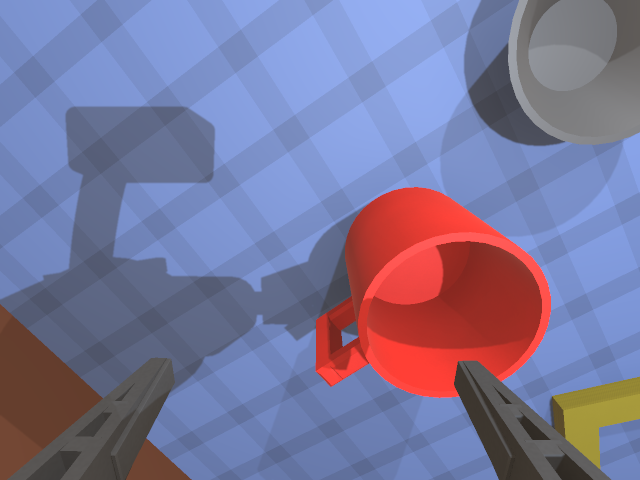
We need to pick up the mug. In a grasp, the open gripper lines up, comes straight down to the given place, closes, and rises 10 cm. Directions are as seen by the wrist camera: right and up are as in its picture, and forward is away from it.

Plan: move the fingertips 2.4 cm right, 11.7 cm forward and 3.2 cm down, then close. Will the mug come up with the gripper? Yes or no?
No
